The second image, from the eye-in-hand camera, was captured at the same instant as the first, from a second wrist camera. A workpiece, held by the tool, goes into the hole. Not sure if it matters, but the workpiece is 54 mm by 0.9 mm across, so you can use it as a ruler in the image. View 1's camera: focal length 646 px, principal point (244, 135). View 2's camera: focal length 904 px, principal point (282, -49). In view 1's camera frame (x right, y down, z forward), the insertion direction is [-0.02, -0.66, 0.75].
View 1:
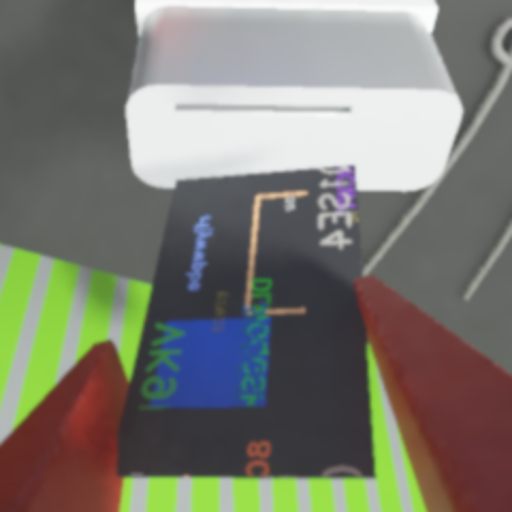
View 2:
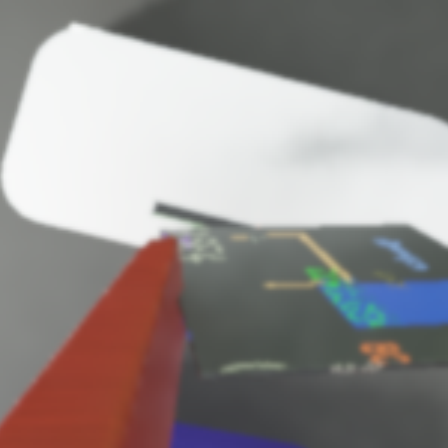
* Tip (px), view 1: (263, 172)
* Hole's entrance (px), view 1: (262, 109)
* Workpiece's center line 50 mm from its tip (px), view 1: (250, 318)
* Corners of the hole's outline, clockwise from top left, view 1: (173, 104), (351, 107), (350, 114), (174, 111)
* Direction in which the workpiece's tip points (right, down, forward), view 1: [0.08, -0.66, 0.75]
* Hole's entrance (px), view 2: (270, 236)
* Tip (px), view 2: (286, 227)
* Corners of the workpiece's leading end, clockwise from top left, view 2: (164, 228), (402, 222), (402, 226), (164, 232)
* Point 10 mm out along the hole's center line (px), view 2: (273, 244)
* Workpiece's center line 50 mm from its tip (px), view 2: (348, 287)
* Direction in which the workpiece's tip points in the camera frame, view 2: [-0.19, 0.11, 0.98]
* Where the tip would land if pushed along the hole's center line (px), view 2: (277, 212)
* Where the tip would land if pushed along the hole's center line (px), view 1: (260, 123)
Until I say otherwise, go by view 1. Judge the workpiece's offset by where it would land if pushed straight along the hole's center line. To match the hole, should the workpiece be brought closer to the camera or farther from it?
Closer
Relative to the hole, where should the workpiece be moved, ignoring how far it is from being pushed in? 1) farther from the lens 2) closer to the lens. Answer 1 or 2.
2
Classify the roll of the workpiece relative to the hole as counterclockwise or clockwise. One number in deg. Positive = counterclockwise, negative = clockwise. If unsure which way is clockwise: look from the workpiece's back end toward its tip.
14
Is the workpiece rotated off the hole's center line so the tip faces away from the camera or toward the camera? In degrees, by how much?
Away, 1°
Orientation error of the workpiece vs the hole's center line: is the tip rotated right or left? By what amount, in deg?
Right, 6°
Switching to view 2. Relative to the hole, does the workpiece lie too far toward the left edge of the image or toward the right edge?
It lies too far toward the right edge.
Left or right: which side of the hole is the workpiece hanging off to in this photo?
right
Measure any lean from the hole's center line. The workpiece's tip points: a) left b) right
a
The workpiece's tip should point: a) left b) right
b
